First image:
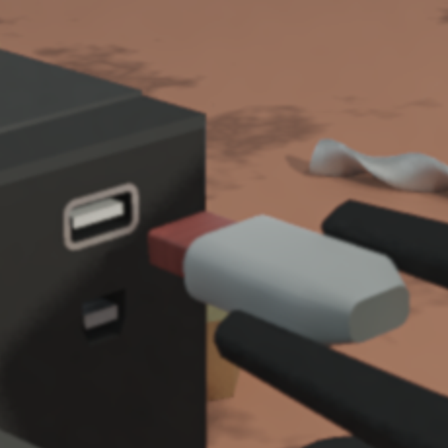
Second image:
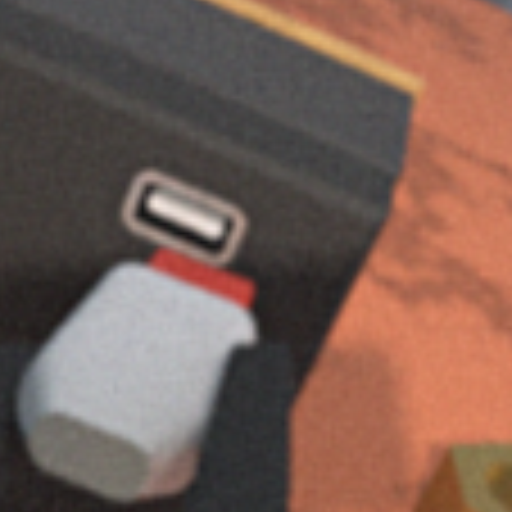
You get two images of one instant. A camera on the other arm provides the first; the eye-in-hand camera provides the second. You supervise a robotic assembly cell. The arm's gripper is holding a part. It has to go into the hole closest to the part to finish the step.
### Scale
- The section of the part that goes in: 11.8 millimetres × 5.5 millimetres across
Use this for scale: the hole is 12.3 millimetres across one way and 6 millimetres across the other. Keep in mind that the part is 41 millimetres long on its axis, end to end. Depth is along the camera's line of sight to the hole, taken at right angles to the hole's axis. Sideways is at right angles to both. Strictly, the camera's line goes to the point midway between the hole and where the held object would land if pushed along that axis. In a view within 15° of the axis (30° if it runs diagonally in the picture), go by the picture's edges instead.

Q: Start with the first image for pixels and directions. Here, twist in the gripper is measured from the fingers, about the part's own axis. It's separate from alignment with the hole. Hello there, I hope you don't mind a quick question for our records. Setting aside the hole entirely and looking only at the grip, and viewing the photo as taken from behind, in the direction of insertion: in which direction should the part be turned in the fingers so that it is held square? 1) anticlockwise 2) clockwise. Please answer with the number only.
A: 1
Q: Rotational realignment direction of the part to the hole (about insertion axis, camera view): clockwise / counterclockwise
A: clockwise
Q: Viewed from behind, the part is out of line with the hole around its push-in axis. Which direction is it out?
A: Counterclockwise
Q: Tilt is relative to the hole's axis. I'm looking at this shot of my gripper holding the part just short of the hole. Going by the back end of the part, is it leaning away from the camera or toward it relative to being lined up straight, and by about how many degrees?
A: Toward the camera, 4°
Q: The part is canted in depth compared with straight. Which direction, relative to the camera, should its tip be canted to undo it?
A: Toward the camera
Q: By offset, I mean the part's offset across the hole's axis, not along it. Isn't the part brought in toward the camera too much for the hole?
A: No
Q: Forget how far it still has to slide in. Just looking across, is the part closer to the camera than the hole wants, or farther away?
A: farther away
